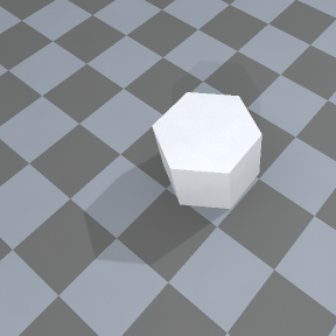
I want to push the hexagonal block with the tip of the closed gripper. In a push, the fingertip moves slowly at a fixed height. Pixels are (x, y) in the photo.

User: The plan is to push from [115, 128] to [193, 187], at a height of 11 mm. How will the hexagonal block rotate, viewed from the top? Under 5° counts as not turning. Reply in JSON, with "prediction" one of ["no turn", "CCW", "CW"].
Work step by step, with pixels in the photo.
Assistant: In the photo, it goes mostly right.
The center of mass is at [209, 150]. Projected to the push's height, it's at [209, 158].
The push's line passes below the center of mass.
Pushing right, below the center of mass, turns it counterclockwise.
Answer: {"prediction": "CCW"}
